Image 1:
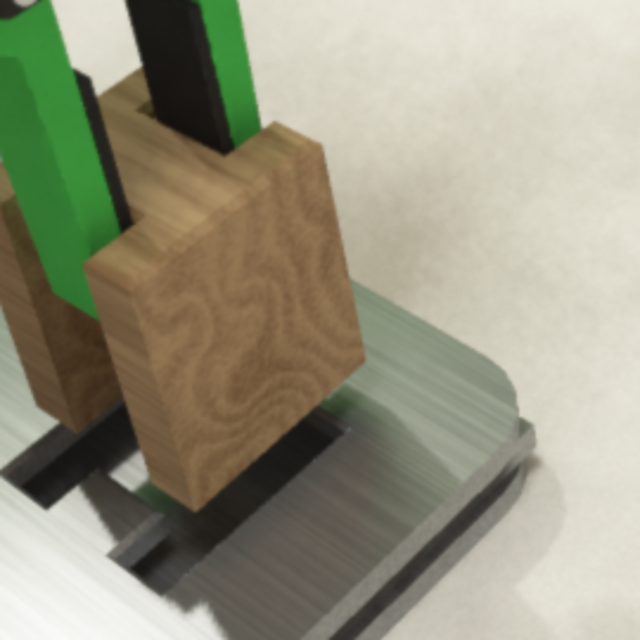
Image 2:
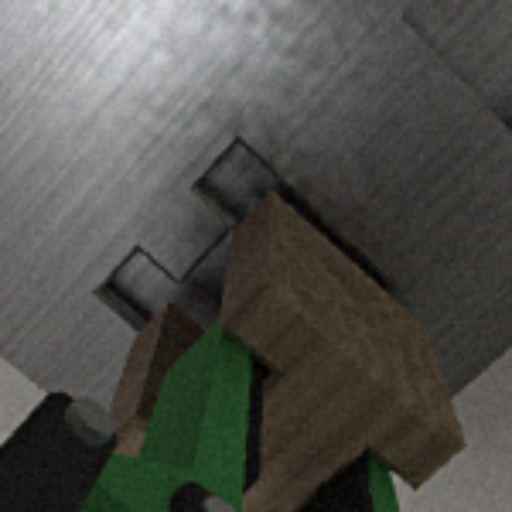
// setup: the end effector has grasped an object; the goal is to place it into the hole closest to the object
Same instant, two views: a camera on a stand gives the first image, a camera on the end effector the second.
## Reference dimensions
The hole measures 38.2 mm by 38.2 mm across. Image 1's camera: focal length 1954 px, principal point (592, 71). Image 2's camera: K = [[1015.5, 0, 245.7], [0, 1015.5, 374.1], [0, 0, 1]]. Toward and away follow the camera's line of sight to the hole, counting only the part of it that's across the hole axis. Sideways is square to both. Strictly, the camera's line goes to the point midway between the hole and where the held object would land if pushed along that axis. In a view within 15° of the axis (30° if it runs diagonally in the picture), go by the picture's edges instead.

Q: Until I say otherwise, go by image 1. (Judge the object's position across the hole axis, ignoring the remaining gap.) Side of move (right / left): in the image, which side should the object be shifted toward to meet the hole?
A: Left

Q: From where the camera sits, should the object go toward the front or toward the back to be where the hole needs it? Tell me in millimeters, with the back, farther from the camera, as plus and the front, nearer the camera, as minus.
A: -4.5 mm

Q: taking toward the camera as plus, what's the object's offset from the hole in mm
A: -4.5 mm

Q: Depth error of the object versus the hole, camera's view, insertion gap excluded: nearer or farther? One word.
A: farther
